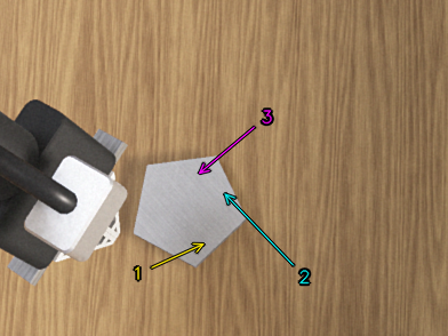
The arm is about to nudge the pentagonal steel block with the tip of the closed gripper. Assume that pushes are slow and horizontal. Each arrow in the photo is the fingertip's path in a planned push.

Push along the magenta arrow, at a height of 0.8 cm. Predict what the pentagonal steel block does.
It slides, and turns counterclockwise by about 15° (seen from above).
